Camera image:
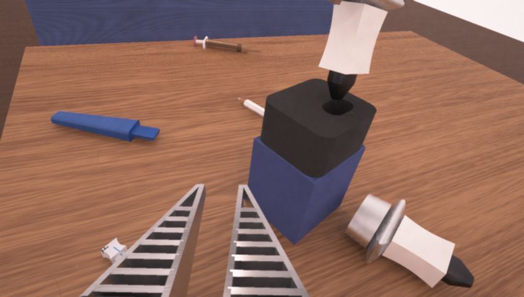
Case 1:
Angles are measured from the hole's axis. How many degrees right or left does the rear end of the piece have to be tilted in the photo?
2.3° right.

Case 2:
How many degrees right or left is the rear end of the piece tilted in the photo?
2.3° left.

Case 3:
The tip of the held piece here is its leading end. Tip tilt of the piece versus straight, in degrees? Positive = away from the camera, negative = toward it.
-15.4°

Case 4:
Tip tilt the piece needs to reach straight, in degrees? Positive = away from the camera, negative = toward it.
+15.4°

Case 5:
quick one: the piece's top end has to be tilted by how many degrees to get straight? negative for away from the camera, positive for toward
+15.4°

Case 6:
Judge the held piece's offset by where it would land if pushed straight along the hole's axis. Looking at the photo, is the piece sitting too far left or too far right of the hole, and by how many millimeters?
Too far left, 2.3 mm
